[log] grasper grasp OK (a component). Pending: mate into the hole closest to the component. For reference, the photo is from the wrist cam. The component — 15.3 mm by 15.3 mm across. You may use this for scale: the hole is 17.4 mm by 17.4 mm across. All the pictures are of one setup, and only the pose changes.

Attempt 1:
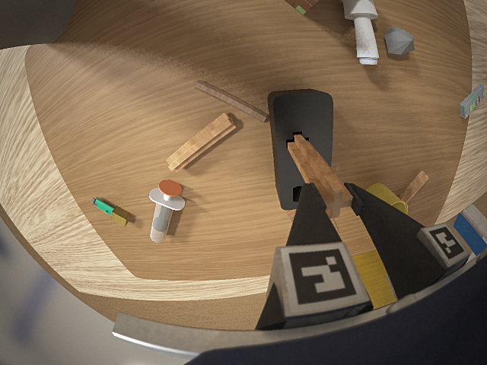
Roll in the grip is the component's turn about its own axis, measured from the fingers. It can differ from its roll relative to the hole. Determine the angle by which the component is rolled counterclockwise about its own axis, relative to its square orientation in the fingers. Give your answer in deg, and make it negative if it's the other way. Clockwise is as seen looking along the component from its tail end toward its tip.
9
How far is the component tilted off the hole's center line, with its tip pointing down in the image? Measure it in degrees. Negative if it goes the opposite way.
0
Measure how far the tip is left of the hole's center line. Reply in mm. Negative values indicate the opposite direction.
0.8
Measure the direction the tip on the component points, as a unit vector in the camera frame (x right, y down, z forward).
[0.00, -0.52, 0.85]

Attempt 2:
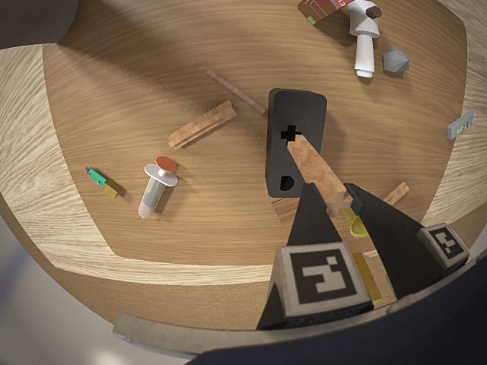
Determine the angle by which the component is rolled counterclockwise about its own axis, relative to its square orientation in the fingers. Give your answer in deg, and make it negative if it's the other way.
0
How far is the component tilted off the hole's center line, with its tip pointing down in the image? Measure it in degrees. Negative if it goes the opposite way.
0
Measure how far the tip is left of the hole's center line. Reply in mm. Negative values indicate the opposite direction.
0.0
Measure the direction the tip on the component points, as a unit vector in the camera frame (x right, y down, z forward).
[0.00, -0.52, 0.85]

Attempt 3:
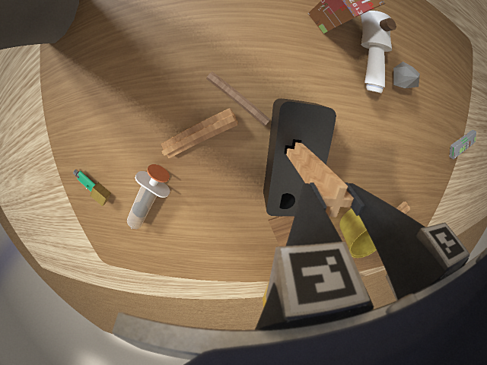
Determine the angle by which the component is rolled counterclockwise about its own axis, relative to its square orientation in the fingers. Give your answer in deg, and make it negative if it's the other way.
-6
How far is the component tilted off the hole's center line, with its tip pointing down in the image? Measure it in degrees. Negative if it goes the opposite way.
3
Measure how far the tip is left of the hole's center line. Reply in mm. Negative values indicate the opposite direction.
0.5
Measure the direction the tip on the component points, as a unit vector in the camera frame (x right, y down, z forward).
[0.00, -0.43, 0.90]
